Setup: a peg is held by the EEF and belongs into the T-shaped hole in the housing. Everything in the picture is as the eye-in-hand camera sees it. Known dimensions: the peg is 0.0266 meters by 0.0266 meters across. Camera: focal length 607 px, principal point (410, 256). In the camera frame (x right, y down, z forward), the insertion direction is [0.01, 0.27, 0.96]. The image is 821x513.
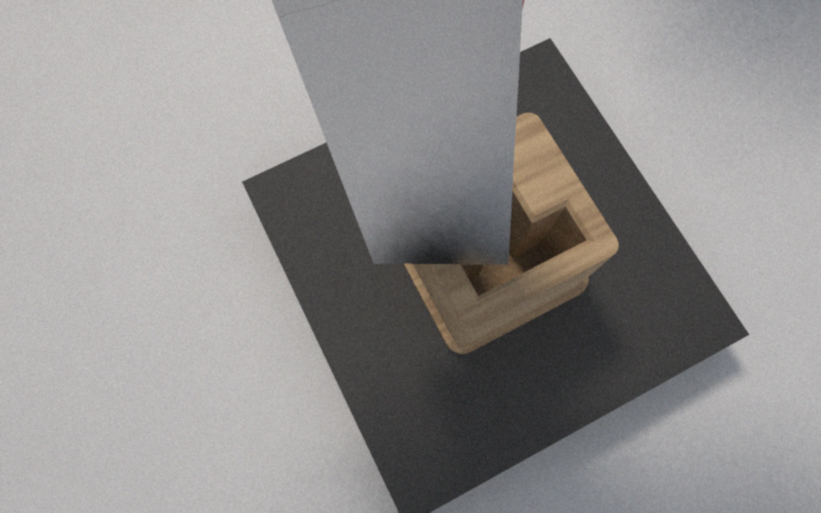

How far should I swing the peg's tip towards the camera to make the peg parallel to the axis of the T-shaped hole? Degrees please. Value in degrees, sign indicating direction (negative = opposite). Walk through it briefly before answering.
Tip at (443, 209)
30 mm back along its center line: (430, 114)
If it were straight, that would be at (451, 145)
The difference has a component of 27.0 px farther from the camera
At about 5.6 px/mm, that's 27.0 / 5.6 = 4.8 mm
Its rear end leans asin(4.8 / 30) = 9° that way, so its tip points closer to the camera
Answer: -9

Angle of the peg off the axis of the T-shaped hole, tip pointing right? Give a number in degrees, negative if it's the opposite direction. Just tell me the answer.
9

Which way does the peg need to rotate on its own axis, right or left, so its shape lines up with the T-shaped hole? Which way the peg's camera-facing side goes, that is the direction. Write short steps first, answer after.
Across its tip, its midline runs from (386, 209) to (501, 209)
Matched to the T-shaped hole, that would run from (391, 235) to (493, 184)
So it's rolled about 30° left
Answer: right

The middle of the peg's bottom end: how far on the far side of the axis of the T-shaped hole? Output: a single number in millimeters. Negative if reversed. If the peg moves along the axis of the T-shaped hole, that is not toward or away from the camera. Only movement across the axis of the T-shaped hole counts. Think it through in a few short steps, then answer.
Tip at (443, 209), T-shaped hole at (502, 213)
Gap along the axis ≈ 6.1 mm
Pushed straight in, it lands at (442, 219)
Its miss has a component of 20.4 px closer to the camera
Scale that way ≈ 4.32 px/mm
Offset = 20.4 / 4.32 = 4.7 mm
Answer: -4.7

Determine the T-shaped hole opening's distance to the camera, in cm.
13.4 cm

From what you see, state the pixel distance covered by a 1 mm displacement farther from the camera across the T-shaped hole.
4.3

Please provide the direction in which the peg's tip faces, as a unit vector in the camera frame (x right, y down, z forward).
[0.12, 0.45, 0.88]
